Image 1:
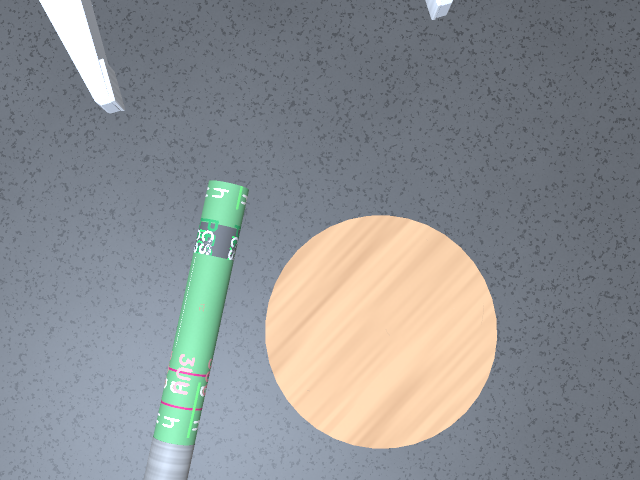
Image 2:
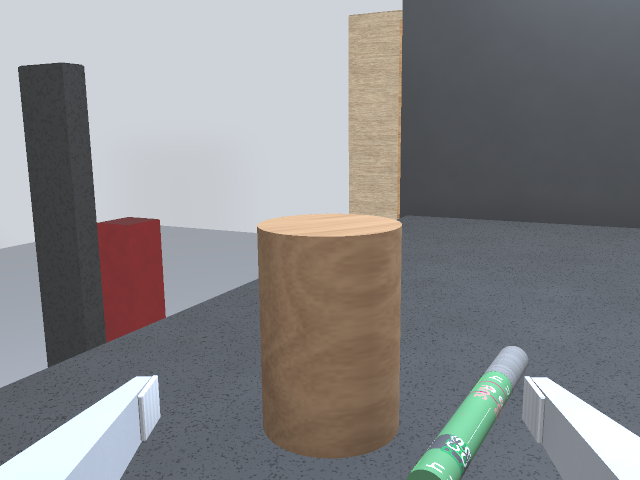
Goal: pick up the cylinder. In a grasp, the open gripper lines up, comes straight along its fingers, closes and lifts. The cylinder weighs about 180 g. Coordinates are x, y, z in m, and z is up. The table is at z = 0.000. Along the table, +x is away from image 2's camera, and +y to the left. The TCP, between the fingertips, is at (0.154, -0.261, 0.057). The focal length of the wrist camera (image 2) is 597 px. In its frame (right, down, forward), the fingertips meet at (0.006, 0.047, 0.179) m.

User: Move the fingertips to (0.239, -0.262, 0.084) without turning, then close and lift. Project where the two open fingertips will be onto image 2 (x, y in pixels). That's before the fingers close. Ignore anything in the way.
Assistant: (208, 251) and (460, 250)

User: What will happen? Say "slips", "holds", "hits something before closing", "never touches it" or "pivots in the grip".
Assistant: holds

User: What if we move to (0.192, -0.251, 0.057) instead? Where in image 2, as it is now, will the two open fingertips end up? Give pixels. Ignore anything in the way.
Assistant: (157, 350) and (457, 350)

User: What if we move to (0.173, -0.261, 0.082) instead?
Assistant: (170, 299) and (506, 298)

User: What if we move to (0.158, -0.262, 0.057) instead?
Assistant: (165, 390) and (521, 391)

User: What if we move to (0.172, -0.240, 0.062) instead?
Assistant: (109, 359) and (440, 359)

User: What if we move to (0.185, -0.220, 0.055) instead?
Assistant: (66, 362) and (373, 363)

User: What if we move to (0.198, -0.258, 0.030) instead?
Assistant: (184, 409) and (469, 411)

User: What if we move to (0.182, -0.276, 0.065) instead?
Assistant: (221, 339) and (538, 339)

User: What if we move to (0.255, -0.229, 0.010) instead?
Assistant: (153, 394) and (380, 395)
